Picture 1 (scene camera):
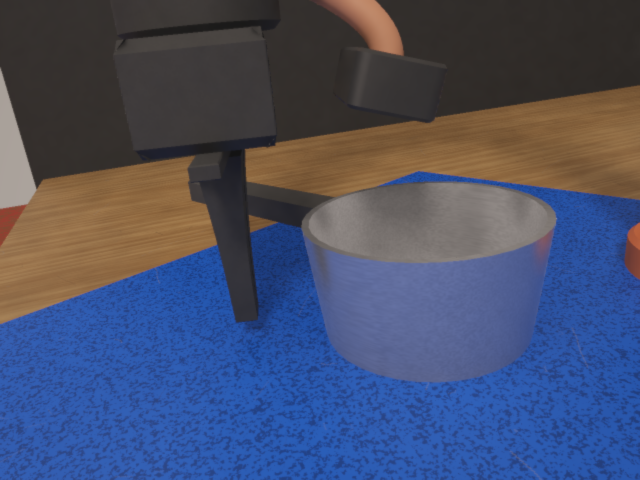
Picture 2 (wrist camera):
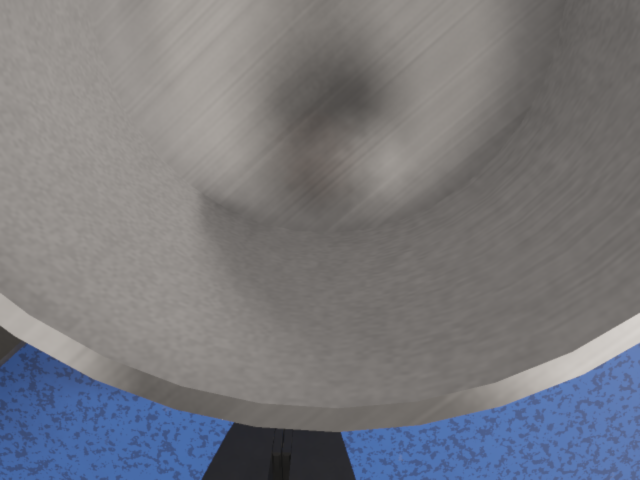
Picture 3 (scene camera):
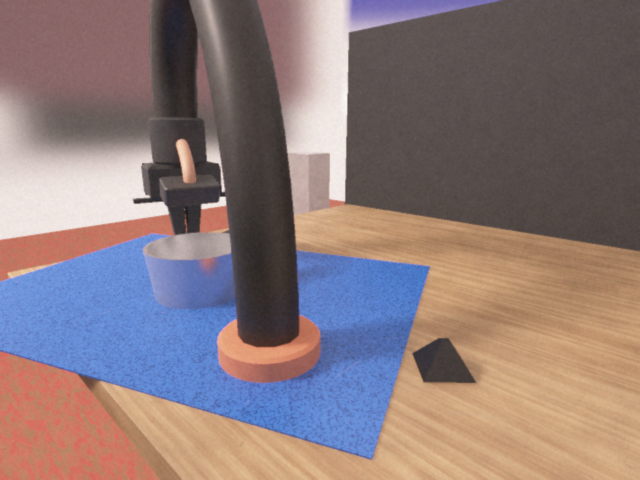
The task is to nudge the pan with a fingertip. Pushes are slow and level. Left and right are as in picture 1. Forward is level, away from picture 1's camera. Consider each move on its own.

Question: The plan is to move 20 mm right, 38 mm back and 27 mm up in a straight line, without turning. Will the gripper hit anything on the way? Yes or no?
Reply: No

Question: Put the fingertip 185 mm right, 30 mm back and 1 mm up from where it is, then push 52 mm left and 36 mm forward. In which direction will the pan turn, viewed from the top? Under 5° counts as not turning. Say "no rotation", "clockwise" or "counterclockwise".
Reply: counterclockwise

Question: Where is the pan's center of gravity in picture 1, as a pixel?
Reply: (406, 274)

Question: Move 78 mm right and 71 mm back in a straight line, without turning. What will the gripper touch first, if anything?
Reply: The pan

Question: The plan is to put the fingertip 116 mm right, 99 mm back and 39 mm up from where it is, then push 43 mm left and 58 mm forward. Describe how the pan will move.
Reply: It slides, and turns clockwise by about 15° (seen from above).

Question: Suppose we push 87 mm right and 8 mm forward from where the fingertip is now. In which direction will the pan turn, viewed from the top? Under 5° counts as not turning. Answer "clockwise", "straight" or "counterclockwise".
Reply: straight
